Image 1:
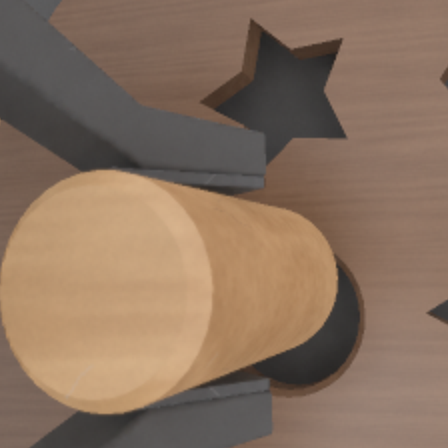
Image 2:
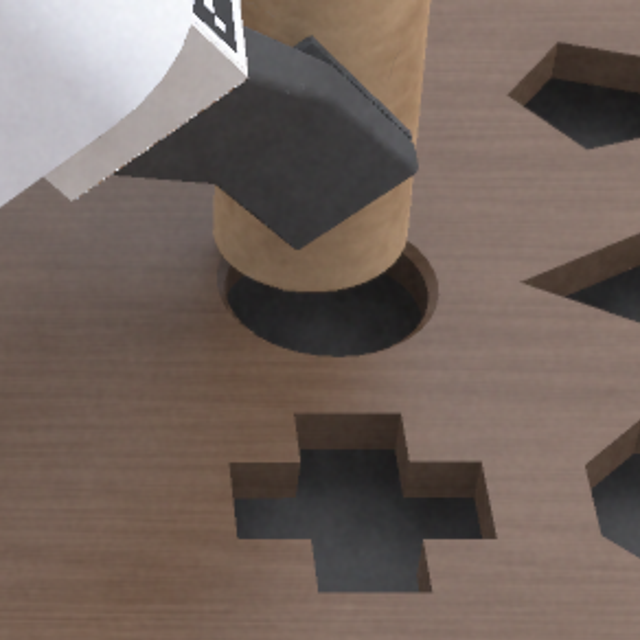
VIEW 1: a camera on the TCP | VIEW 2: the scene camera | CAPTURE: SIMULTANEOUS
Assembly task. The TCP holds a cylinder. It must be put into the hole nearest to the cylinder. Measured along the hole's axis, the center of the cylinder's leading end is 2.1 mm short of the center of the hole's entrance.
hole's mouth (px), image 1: (286,316)
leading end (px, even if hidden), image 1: (271,279)
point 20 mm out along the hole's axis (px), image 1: (251,325)
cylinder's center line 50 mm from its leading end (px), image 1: (122,289)
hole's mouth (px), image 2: (327,283)
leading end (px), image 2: (309,239)
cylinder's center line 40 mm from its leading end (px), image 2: (323,15)
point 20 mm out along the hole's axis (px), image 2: (341,175)
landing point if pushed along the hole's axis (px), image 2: (307,249)
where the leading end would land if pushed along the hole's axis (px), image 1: (274,279)
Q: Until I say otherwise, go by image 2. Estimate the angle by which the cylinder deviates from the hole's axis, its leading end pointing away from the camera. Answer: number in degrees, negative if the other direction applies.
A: 1
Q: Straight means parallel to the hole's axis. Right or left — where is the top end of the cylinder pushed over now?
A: It is pushed over to the left.
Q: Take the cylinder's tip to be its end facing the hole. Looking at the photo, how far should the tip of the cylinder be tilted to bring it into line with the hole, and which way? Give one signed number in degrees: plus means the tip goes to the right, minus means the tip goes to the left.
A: -3°
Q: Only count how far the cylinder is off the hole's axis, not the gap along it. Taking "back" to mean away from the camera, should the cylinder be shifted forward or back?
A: forward
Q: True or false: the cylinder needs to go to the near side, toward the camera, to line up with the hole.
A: True
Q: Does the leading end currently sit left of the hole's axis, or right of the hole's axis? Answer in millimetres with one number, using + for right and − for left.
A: -3.4
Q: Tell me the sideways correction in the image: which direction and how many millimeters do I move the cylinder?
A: Right, 3.4 mm
